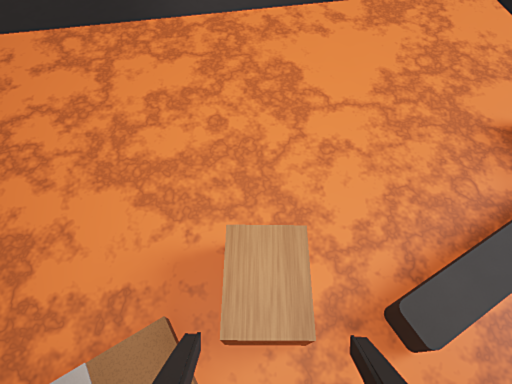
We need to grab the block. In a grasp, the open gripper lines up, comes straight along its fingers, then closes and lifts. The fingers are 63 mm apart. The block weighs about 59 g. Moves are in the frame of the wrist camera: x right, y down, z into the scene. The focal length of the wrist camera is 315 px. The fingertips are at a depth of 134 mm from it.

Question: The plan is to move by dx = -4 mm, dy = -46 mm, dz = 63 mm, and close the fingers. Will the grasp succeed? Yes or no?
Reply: Yes

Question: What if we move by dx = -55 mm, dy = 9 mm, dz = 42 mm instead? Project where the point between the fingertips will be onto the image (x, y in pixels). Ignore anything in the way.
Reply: [171, 322]

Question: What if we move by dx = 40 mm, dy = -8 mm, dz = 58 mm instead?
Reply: [334, 283]

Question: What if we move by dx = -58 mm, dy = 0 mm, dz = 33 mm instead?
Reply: [161, 312]
